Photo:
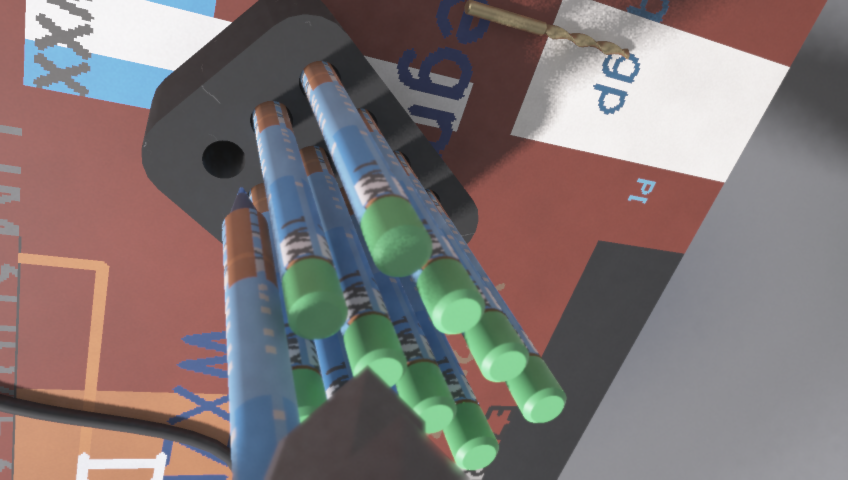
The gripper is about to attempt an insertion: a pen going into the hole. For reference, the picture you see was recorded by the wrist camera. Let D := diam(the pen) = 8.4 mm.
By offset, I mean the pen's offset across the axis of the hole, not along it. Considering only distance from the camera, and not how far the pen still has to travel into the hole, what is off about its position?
It is too close to the camera

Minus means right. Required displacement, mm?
3 mm

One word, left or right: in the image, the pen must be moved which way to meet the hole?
left
